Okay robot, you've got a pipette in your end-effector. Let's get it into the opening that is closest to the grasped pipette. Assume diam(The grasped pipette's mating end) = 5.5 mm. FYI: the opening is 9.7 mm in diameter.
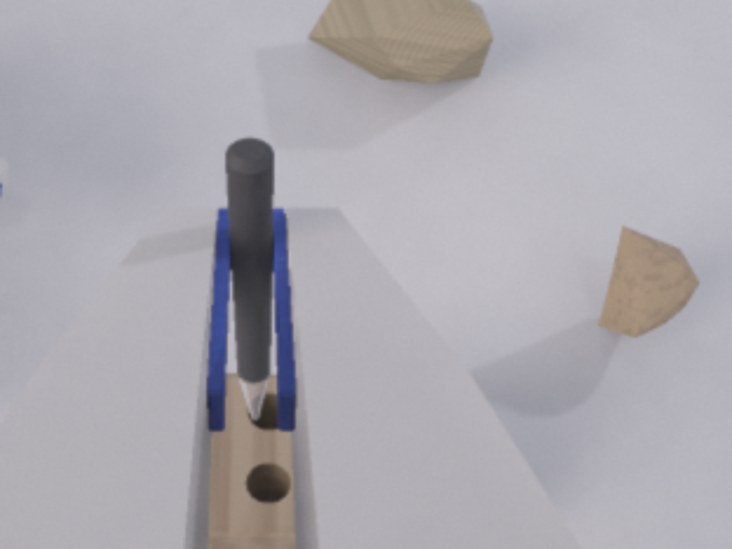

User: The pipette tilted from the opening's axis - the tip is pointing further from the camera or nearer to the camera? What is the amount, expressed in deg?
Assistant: 0°
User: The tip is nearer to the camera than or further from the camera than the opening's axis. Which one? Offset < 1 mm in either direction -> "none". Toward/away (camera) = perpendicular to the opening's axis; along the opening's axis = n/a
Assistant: further
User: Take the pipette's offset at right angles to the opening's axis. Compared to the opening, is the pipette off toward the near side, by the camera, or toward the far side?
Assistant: Toward the far side, 4 mm.
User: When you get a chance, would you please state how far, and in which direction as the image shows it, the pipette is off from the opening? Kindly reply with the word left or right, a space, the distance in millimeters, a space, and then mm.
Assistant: left 3 mm
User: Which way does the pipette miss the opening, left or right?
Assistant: left
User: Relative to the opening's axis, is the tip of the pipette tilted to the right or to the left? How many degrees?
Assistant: 0°
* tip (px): (255, 417)
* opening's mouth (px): (268, 483)
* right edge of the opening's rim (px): (291, 483)
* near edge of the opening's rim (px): (268, 503)
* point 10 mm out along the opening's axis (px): (269, 468)
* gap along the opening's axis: 27 mm
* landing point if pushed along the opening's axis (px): (255, 465)
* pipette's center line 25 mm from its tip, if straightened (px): (254, 357)
